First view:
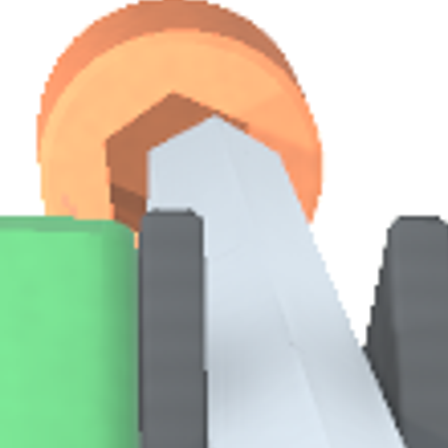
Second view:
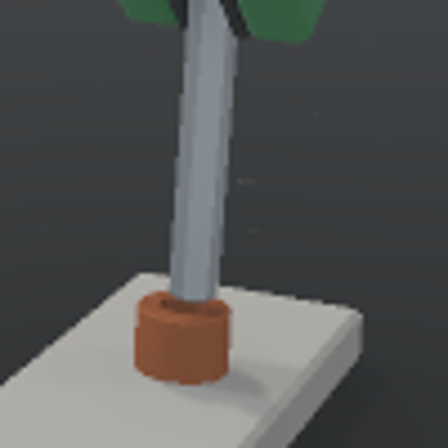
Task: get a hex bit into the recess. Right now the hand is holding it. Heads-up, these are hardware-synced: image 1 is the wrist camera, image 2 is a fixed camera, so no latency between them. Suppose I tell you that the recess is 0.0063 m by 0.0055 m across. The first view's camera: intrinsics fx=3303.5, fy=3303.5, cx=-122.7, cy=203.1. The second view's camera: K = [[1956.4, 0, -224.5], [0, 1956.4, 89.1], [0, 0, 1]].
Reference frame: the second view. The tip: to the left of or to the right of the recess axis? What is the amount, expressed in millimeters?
0.9 mm right
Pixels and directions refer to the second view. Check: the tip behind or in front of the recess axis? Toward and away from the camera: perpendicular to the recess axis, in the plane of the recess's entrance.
In front
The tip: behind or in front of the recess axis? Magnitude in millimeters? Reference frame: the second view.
0.6 mm in front
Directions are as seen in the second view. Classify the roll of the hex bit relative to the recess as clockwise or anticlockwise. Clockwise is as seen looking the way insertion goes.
Clockwise
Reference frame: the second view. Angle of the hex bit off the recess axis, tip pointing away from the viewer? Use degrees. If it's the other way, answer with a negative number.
-3
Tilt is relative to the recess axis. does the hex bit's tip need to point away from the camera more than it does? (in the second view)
yes
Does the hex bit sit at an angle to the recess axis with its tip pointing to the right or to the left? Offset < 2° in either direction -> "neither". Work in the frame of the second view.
neither
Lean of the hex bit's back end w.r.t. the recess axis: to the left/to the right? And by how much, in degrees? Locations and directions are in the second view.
1° right
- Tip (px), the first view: (212, 187)
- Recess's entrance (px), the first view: (181, 173)
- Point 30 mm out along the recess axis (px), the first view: (234, 412)
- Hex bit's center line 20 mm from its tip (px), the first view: (247, 306)
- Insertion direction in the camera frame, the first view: [0.04, -0.24, 0.97]
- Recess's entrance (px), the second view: (184, 304)
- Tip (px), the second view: (192, 296)
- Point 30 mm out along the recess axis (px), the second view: (198, 49)
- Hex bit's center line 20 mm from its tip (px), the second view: (205, 125)
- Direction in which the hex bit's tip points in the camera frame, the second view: [-0.03, 0.98, 0.19]
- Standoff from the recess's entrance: 1.3 mm
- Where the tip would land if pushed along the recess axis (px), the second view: (192, 307)
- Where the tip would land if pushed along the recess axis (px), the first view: (209, 178)
